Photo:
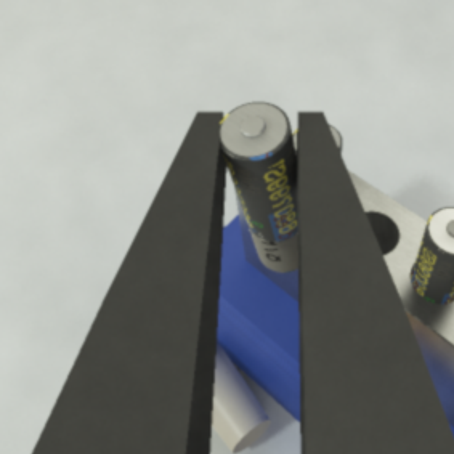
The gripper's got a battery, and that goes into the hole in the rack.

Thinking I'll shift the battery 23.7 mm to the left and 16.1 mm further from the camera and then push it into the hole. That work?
Not yet. That move goes the wrong way. Swing the battery's back end 5° to the right and 3° further from the camera, pivoting on its leading end. Shift the battery 23.7 mm to the right and 16.1 mm further from the camera. Then slide it straight in.
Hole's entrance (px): (373, 233)
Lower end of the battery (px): (285, 247)
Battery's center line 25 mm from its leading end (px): (271, 196)
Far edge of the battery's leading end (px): (288, 223)
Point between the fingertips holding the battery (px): (261, 130)
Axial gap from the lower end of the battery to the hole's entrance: 16.3 mm
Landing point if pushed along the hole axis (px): (286, 276)
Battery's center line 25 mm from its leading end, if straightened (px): (282, 192)
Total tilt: 6°
